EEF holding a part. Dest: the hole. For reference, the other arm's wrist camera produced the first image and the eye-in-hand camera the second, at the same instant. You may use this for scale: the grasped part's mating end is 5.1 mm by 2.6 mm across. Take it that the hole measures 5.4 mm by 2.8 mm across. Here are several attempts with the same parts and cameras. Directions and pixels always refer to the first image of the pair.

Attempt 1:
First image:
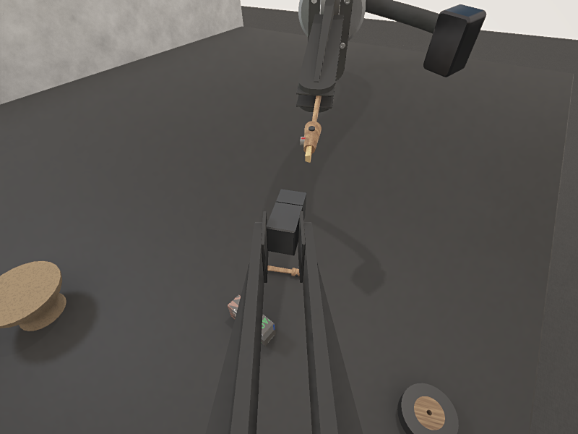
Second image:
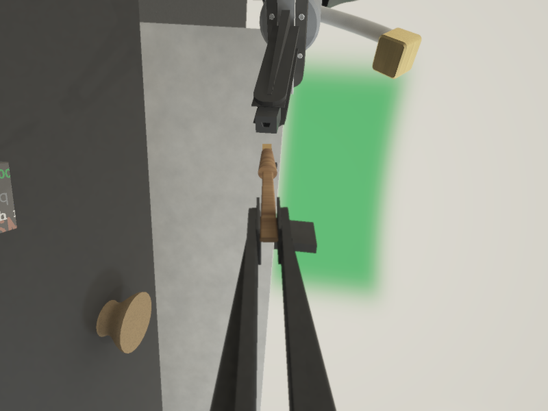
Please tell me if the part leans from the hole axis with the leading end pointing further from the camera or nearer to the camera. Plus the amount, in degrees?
8.3° further

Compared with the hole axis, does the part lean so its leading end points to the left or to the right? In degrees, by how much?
5.6° right

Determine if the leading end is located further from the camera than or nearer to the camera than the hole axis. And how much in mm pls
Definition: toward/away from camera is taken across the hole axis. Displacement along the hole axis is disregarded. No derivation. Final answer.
5.2 mm nearer

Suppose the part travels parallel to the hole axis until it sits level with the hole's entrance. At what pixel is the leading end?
(295, 194)

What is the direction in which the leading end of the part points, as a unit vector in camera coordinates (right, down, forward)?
[-0.16, 0.78, -0.61]

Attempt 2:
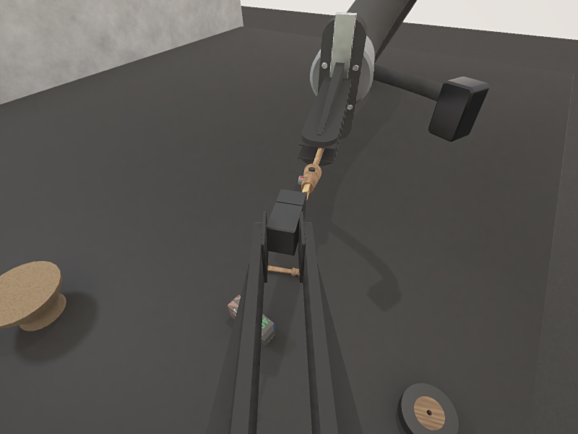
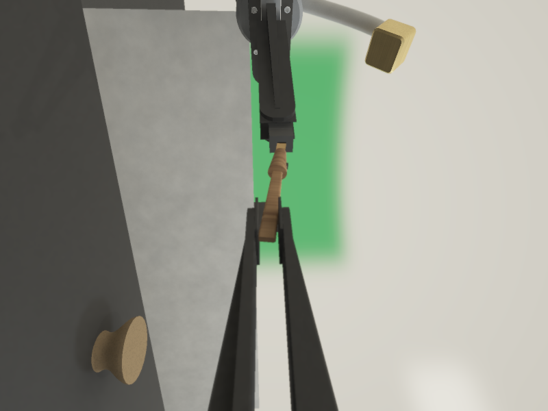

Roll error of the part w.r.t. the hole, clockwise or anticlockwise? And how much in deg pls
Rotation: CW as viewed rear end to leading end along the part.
0.0°

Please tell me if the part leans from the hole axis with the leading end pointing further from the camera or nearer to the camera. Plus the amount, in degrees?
8.4° nearer

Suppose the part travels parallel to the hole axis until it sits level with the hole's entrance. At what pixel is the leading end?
(301, 205)

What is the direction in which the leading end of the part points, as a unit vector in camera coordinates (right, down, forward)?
[-0.22, 0.54, -0.81]

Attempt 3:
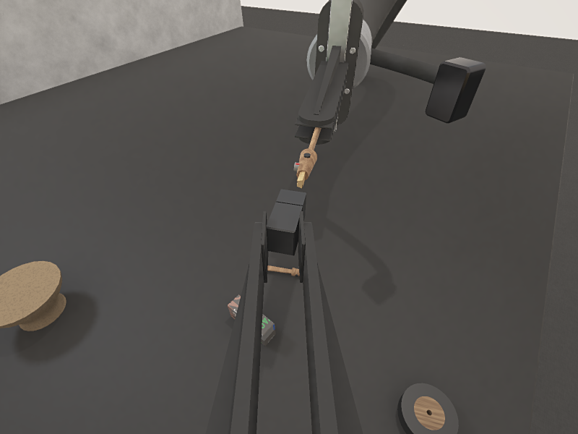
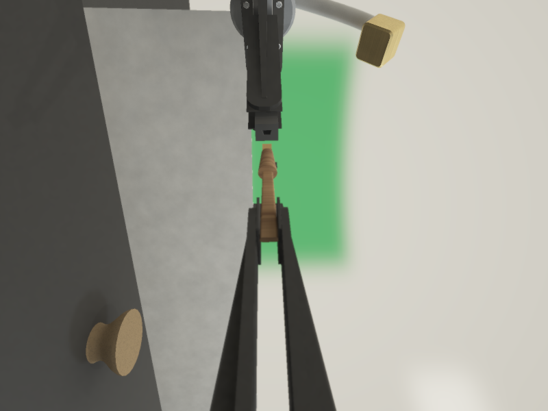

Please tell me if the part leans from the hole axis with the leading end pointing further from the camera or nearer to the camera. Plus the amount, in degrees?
0.0°

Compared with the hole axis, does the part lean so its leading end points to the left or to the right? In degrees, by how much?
0.0°

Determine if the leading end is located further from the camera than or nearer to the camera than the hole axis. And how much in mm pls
0.0 mm

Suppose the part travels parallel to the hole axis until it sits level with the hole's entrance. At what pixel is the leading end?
(293, 203)

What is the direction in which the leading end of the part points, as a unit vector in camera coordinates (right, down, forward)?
[-0.22, 0.66, -0.72]

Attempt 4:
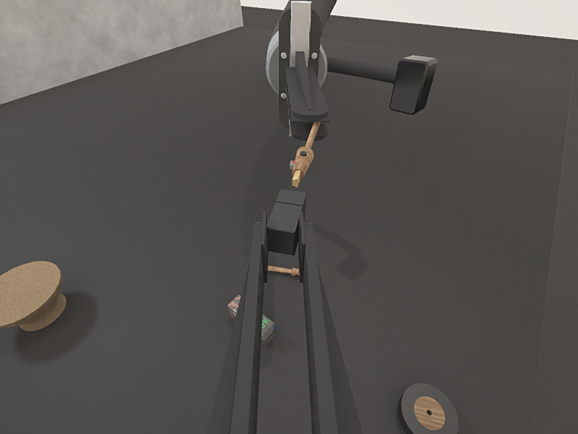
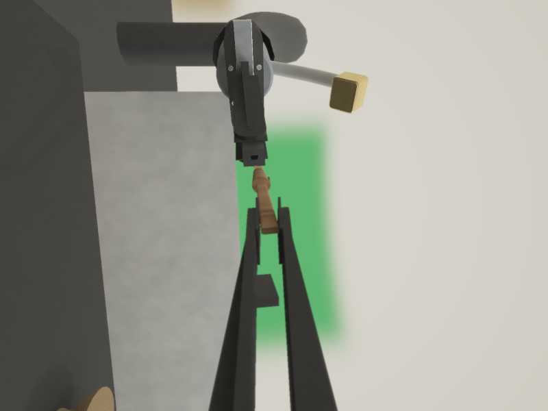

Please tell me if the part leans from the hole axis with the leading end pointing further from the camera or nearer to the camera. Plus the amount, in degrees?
1.3° further

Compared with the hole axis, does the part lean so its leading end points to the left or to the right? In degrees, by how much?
0.5° left

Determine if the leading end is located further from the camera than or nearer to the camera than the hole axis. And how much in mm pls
1.1 mm nearer

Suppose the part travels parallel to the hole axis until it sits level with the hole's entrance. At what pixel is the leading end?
(288, 199)

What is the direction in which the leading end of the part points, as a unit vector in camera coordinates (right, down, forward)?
[-0.24, 0.67, -0.70]

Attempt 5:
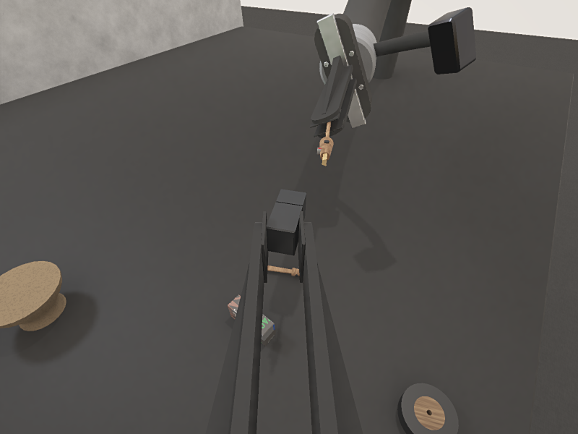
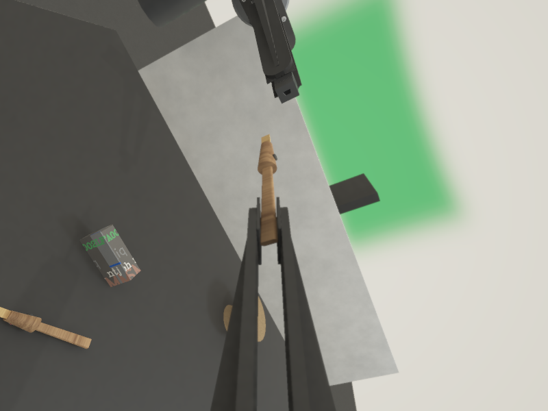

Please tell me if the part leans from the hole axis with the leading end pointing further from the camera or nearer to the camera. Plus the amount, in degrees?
3.1° nearer

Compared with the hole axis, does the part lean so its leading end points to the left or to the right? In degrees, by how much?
3.5° right

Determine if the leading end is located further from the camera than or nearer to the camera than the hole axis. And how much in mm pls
12.7 mm further

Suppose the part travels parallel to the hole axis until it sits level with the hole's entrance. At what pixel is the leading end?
(307, 228)

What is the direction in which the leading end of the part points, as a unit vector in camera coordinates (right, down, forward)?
[-0.16, 0.64, -0.75]

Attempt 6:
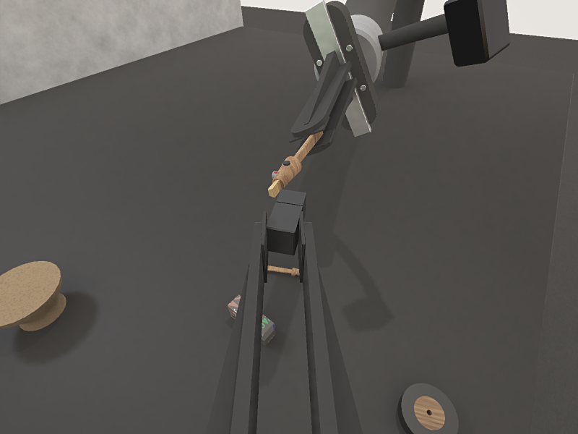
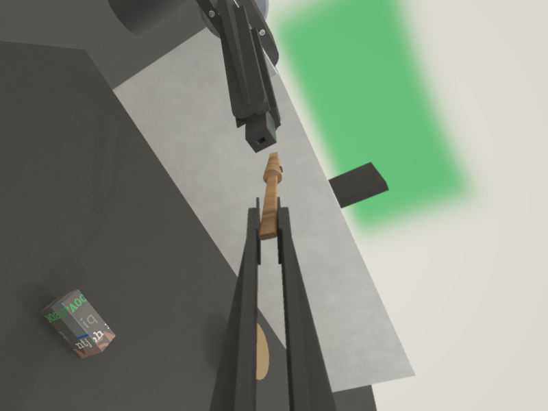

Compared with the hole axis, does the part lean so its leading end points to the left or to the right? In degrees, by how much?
10.5° left

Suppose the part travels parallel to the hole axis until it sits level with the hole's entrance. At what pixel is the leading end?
(269, 195)

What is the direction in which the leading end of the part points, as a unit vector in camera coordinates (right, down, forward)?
[-0.40, 0.62, -0.68]
